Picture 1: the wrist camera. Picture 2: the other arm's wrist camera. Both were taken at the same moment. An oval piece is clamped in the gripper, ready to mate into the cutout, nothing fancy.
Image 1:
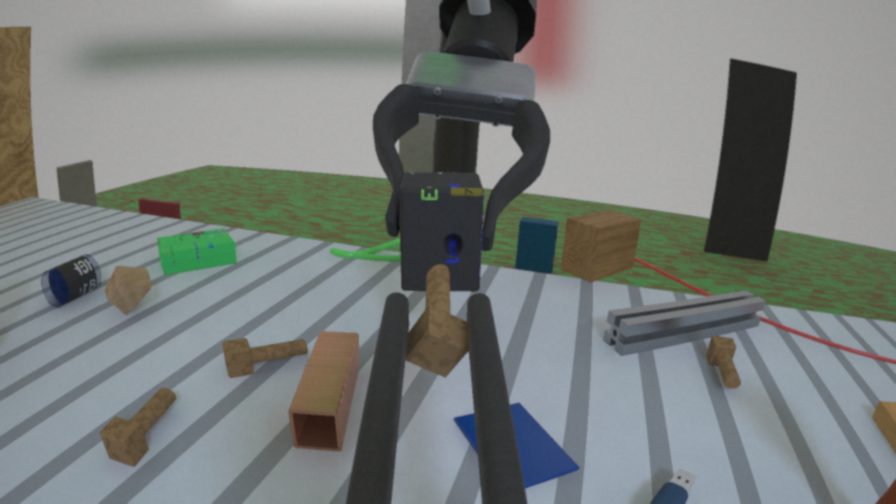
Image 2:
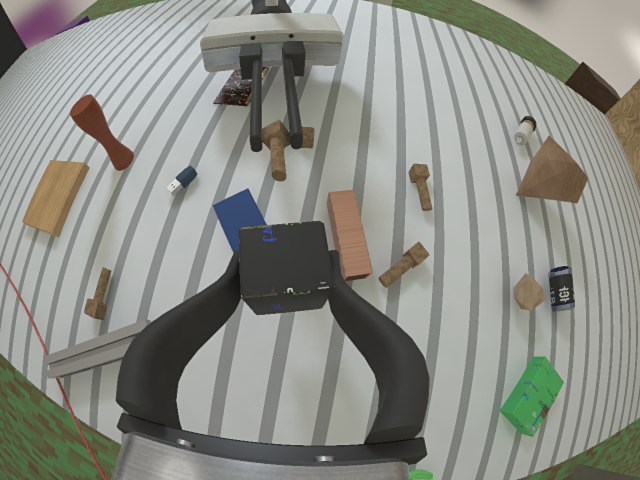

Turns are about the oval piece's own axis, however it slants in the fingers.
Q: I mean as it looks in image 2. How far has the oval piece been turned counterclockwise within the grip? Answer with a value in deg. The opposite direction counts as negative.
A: 30.6

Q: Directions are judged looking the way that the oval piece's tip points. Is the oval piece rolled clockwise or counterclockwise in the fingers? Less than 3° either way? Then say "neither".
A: Clockwise

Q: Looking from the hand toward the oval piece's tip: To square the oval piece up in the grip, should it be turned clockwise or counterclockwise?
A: Counterclockwise

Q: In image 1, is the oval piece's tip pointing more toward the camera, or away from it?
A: Away

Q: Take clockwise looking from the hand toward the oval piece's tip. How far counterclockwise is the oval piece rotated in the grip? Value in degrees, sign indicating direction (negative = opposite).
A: -30.6

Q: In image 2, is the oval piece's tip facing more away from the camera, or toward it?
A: Toward
